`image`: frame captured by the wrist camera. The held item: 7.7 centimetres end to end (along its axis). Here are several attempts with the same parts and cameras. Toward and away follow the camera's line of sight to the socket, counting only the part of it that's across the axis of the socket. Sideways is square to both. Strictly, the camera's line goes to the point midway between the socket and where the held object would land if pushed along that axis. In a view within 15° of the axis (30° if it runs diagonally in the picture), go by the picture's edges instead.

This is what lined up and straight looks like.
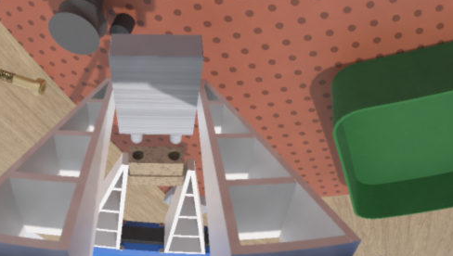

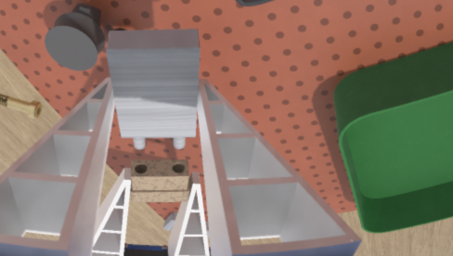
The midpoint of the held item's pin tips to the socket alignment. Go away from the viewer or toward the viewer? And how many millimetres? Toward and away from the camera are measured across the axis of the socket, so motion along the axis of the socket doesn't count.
toward, 5.8 mm

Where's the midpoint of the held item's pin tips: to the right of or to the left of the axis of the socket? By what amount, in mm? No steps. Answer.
left, 0.3 mm

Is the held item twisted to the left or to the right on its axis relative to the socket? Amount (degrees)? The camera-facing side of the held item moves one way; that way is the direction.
left, 2 degrees

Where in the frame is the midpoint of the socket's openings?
(159,168)

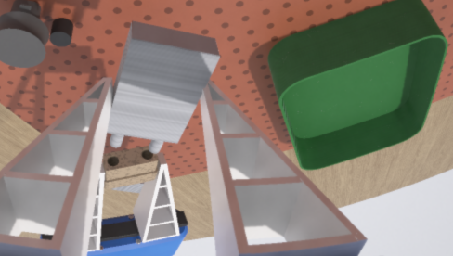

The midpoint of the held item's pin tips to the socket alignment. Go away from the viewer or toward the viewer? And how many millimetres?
away, 5.3 mm

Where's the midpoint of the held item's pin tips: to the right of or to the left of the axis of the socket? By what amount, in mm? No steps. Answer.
right, 1.7 mm

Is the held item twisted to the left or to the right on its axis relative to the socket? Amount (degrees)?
left, 16 degrees

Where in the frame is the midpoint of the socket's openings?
(130,157)

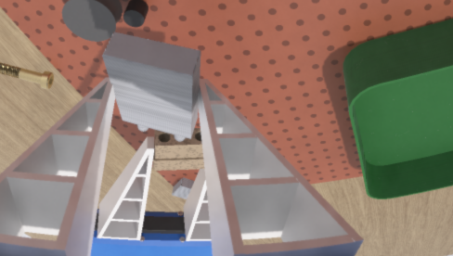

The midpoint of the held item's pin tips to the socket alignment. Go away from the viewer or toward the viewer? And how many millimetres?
away, 3.4 mm

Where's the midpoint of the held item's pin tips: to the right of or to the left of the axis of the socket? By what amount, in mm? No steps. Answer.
left, 12.6 mm

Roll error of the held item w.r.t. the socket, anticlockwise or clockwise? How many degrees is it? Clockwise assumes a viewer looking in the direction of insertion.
clockwise, 20 degrees

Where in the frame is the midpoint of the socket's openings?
(182,136)

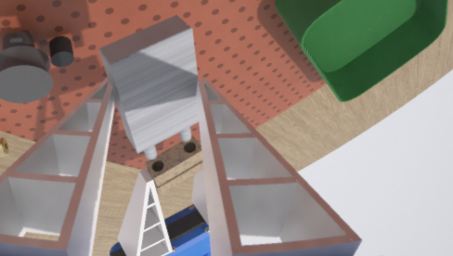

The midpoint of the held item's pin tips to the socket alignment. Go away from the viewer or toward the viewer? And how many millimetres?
toward, 1.1 mm

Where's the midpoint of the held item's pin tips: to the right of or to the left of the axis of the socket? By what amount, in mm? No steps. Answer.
left, 1.6 mm

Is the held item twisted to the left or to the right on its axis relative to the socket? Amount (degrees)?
0 degrees

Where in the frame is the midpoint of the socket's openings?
(173,156)

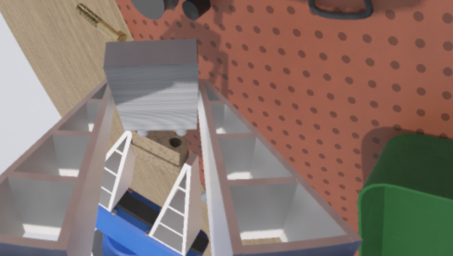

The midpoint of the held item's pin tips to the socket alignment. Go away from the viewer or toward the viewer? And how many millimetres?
away, 3.1 mm

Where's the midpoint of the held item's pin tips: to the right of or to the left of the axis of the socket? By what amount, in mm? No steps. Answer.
right, 1.9 mm

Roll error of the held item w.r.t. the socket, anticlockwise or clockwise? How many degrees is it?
anticlockwise, 29 degrees

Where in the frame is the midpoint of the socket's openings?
(159,134)

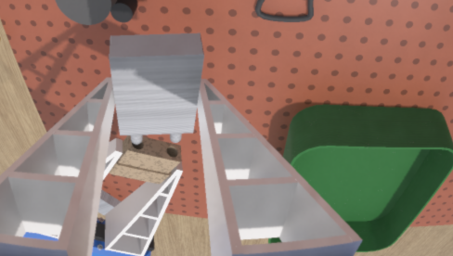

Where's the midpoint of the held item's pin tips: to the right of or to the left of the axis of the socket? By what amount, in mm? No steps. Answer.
left, 3.0 mm

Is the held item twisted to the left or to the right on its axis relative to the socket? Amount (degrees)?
right, 3 degrees

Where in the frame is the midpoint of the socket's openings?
(155,147)

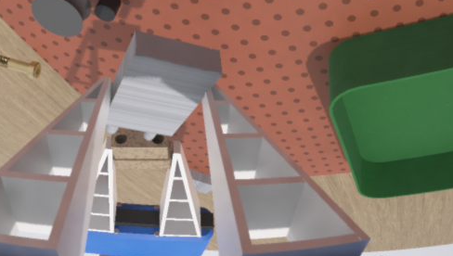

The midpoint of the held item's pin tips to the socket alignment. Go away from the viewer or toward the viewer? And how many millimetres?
away, 0.4 mm

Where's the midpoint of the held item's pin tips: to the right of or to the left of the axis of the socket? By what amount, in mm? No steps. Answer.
left, 4.7 mm

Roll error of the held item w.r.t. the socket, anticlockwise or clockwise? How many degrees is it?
0 degrees

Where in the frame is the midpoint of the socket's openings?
(139,138)
